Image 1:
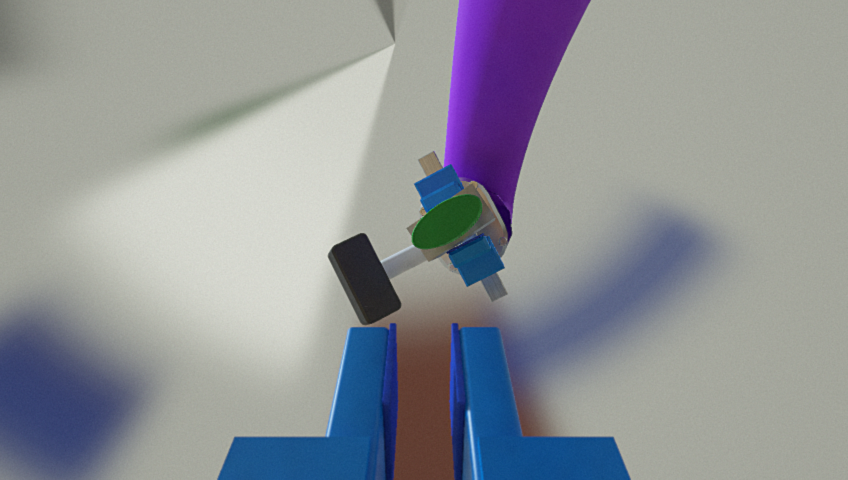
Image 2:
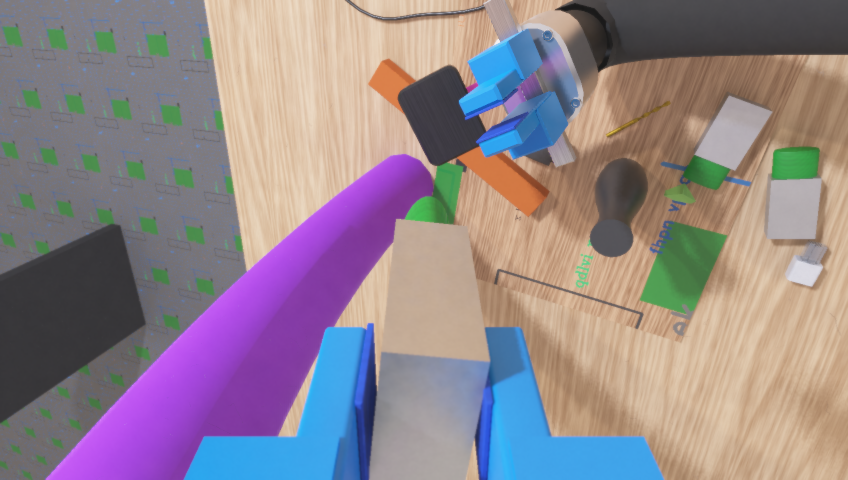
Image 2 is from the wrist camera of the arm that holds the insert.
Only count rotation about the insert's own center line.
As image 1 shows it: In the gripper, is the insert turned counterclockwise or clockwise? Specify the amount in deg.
counterclockwise, 7 degrees
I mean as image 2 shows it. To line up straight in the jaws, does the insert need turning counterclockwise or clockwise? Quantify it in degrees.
counterclockwise, 7 degrees
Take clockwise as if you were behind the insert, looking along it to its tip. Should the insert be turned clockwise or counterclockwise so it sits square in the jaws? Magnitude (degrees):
counterclockwise, 7 degrees
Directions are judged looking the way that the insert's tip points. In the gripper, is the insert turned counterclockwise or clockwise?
clockwise
